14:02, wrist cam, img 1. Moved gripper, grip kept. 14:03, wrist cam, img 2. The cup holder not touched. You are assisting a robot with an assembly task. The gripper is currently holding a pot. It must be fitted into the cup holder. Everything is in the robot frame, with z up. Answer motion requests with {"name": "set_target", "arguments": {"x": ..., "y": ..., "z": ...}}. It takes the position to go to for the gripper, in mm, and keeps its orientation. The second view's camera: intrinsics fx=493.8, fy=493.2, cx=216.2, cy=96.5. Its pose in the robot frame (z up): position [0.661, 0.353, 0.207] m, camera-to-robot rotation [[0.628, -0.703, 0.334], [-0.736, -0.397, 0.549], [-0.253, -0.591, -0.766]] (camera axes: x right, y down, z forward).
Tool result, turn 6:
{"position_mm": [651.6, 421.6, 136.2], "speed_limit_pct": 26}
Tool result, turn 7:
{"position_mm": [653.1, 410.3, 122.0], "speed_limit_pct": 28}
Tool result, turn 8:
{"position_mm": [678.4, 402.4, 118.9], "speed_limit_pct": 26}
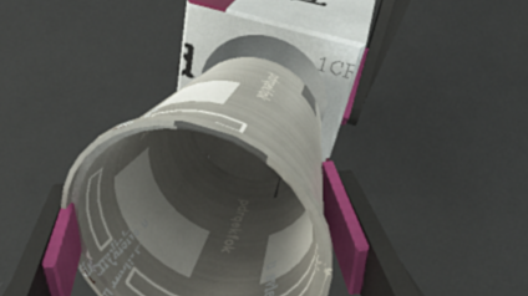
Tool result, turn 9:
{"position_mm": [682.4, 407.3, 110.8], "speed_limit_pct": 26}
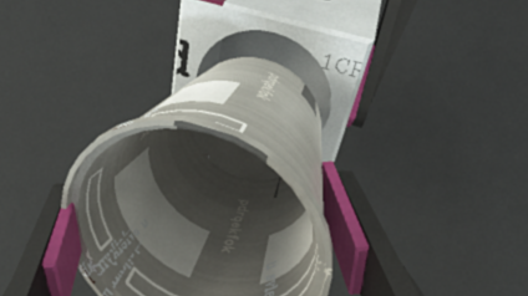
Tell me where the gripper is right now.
[682.4, 407.3, 110.8]
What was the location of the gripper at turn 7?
[653.1, 410.3, 122.0]
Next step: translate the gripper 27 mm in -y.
{"name": "set_target", "arguments": {"x": 682.4, "y": 380.3, "z": 110.8}}
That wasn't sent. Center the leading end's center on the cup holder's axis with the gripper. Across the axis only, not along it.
{"name": "set_target", "arguments": {"x": 684.2, "y": 407.5, "z": 114.2}}
